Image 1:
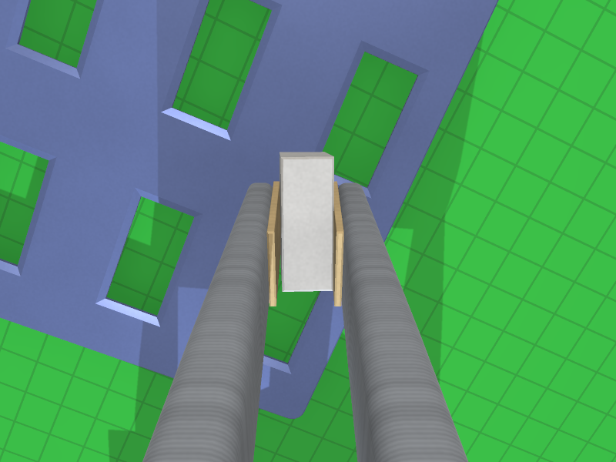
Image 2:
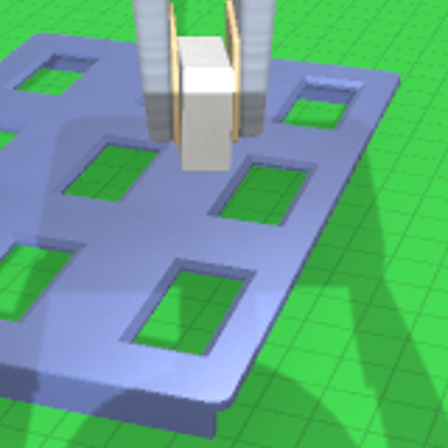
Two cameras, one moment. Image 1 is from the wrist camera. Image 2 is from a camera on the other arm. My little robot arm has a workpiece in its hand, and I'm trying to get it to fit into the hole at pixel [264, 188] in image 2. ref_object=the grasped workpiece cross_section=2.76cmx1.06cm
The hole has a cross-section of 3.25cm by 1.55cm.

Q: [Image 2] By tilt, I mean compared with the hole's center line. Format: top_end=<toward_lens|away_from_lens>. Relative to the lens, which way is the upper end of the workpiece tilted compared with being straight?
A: top_end=away_from_lens
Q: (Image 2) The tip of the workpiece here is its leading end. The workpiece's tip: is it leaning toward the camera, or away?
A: toward
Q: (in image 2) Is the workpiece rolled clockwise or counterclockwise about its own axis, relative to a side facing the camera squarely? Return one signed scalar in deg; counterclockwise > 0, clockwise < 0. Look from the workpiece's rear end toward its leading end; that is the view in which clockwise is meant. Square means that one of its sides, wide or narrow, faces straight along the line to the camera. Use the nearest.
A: 5
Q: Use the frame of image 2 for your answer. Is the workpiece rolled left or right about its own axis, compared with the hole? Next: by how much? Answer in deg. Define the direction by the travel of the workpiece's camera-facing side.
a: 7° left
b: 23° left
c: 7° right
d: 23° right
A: d
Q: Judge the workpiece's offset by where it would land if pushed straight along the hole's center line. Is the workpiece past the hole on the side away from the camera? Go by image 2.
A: No
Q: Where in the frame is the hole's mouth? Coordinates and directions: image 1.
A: (366, 122)
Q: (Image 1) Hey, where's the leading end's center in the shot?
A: (302, 209)
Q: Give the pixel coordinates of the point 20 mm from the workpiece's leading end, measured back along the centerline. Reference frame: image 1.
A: (307, 223)
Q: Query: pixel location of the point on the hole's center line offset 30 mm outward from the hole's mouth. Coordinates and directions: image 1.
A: (384, 134)
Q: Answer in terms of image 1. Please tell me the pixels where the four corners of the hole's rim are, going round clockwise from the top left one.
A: (365, 51), (419, 75), (367, 189), (315, 167)
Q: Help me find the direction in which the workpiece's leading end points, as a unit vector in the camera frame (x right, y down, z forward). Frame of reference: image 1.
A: [-0.06, -0.18, 0.98]
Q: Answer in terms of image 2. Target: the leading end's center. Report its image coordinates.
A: (201, 151)
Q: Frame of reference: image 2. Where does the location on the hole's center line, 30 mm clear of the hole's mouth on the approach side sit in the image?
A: (268, 72)
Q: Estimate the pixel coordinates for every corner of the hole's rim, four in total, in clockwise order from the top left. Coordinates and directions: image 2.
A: (253, 158), (310, 165), (277, 222), (215, 212)
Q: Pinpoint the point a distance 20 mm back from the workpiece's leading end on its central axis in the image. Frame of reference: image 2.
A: (203, 62)
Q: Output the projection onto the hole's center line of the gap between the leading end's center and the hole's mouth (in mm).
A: 19 mm
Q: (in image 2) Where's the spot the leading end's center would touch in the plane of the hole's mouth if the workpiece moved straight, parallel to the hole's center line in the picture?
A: (201, 227)
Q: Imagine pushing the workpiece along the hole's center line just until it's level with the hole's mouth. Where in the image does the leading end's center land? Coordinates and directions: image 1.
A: (300, 193)
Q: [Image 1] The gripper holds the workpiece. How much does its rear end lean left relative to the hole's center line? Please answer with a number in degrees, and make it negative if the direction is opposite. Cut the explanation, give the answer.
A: -2
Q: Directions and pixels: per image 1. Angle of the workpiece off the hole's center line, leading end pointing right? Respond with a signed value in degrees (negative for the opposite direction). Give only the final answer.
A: -2
